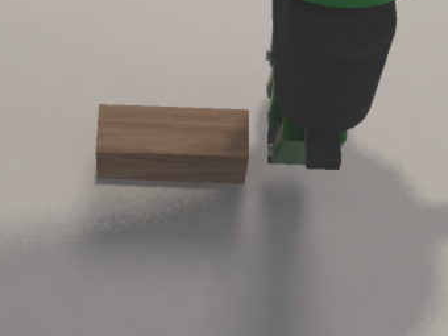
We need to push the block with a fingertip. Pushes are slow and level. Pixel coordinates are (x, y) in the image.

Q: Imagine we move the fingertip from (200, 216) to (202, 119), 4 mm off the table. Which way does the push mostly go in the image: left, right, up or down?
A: up

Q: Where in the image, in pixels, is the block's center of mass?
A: (172, 144)

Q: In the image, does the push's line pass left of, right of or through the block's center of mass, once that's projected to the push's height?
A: Right of it

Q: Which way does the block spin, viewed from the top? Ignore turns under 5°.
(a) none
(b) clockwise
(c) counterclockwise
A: c
